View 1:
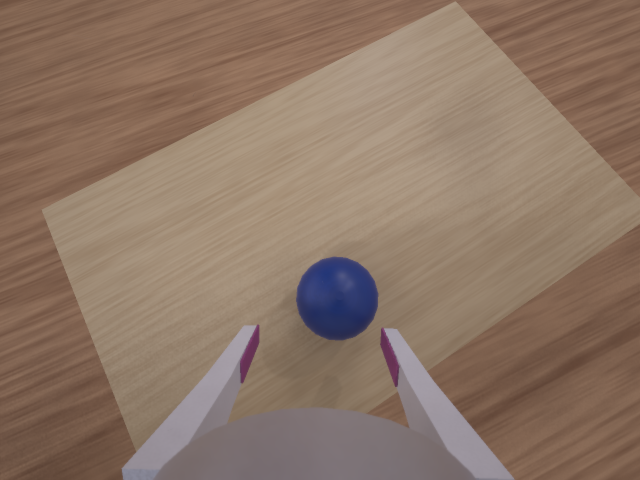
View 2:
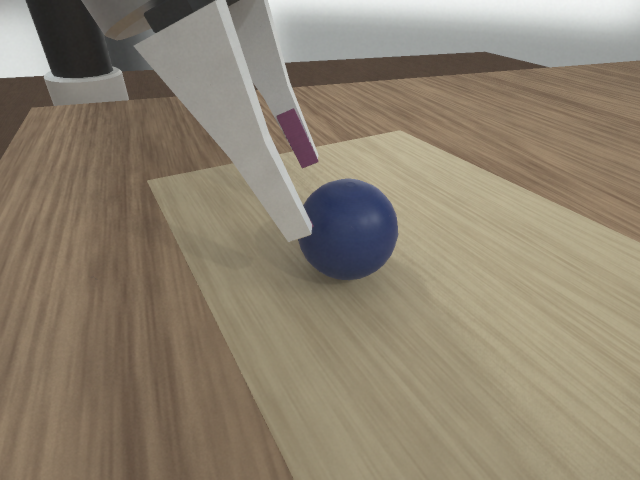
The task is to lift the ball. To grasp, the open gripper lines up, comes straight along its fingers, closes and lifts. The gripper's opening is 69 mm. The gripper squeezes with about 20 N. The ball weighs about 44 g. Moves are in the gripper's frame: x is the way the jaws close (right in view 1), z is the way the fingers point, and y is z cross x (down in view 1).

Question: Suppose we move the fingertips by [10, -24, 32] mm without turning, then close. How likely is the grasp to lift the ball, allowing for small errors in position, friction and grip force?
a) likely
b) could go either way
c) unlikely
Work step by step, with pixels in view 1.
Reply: Open fingertips: [283, 274] and [387, 277]
Their height above the table: 22 mm
Way in: clear.
The fingers overlap it by 35 mm from their tips.
Width at the pads: 50 mm
Once gripped, the pads press on it about 20° from head-on.
Weight: about 44 g
Center of mass: [337, 297]
The pads can hold that.
Answer: a
